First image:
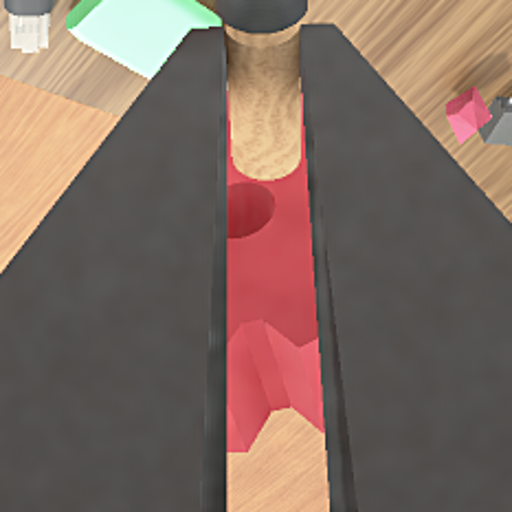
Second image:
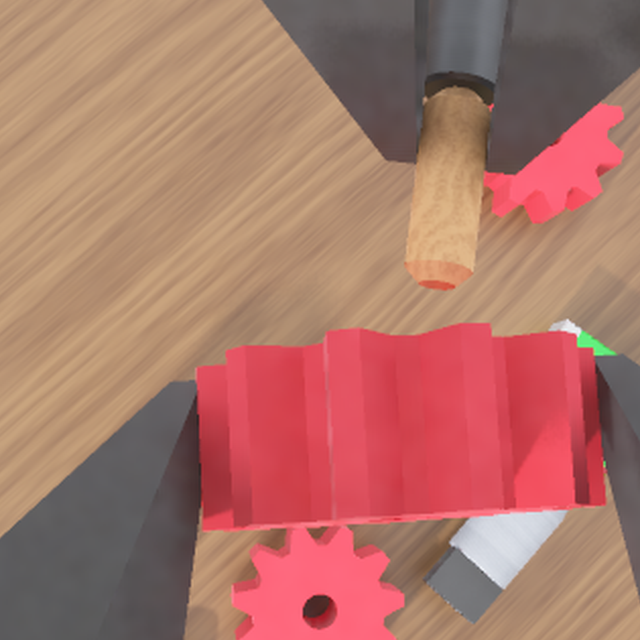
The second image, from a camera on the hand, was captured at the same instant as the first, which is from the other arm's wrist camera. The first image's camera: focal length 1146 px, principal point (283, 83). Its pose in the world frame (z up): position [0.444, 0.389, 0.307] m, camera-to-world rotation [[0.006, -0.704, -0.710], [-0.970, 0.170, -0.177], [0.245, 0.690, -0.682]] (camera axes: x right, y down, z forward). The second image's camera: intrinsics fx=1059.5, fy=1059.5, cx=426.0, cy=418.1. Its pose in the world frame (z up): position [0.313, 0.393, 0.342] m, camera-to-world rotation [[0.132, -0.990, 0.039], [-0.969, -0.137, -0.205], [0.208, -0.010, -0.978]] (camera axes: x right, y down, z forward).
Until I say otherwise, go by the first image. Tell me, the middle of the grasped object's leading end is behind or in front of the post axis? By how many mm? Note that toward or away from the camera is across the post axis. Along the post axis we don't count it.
Behind, 2.3 mm
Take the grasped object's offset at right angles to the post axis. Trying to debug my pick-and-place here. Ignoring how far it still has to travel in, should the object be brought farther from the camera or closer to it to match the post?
Closer
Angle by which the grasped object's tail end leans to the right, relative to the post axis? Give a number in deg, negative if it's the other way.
+10.3
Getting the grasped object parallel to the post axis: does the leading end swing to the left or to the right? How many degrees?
Right, 10.3 degrees
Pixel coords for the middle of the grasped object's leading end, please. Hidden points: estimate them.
(238, 209)
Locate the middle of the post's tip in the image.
(267, 166)
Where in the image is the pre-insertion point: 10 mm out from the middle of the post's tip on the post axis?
(268, 221)
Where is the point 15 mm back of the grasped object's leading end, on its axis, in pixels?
(261, 280)
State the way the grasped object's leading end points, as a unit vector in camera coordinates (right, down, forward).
[-0.19, -0.74, -0.65]
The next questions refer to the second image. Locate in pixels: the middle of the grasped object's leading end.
(396, 364)
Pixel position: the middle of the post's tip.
(437, 285)
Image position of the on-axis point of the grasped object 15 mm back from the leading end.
(403, 485)
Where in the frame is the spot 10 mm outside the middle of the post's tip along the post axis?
(427, 365)
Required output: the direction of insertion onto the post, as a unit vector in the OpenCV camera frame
[0.11, -0.99, 0.12]
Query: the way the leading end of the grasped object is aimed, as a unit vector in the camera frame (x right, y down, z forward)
[-0.06, -0.99, 0.11]
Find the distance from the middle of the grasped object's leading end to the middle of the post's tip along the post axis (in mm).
9.9 mm
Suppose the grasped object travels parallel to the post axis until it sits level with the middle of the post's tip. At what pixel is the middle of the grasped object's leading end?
(405, 285)
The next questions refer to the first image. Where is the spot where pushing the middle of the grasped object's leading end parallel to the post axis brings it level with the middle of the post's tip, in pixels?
(235, 155)
